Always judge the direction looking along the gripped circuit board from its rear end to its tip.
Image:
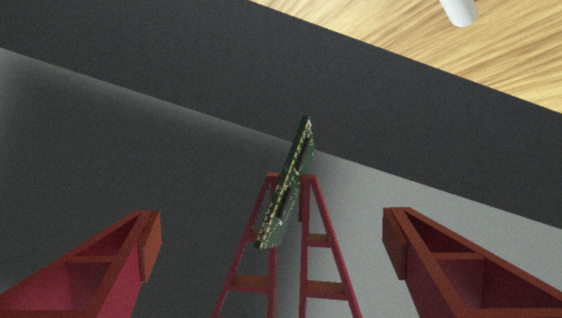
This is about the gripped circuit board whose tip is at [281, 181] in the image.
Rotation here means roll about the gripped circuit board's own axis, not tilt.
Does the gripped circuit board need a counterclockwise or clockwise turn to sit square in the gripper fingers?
Clockwise

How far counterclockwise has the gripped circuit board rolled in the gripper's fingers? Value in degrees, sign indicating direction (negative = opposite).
17.7
